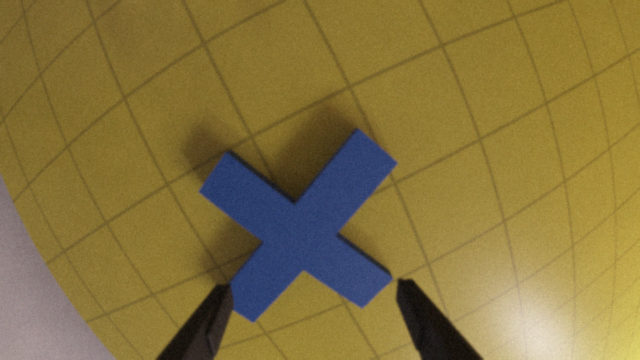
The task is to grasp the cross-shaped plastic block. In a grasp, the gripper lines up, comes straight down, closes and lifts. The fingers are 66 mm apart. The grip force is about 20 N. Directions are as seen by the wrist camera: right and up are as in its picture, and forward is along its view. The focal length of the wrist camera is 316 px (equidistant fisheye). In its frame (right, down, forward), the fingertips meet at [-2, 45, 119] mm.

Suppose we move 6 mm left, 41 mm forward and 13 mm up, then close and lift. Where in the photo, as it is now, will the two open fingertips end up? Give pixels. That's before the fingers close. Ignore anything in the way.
[241, 244] and [367, 240]

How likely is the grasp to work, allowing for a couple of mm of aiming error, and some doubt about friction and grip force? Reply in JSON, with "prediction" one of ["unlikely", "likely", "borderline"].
{"prediction": "borderline"}
